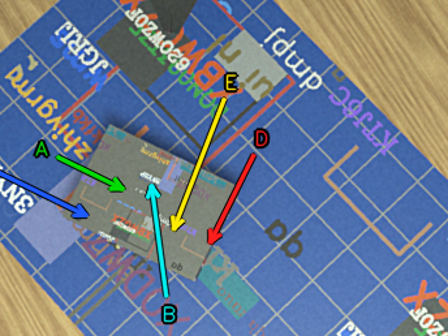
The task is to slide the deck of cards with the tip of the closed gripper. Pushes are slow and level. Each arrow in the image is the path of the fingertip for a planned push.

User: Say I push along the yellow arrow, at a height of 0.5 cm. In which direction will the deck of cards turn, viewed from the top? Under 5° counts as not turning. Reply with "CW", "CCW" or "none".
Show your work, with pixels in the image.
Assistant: The push goes from (224, 99) to (173, 228).
In the image, it goes mostly down.
The center of mass is at (152, 203).
The push's line passes right of the center of mass.
Pushing down, right of the center of mass, turns it clockwise.
Answer: CW
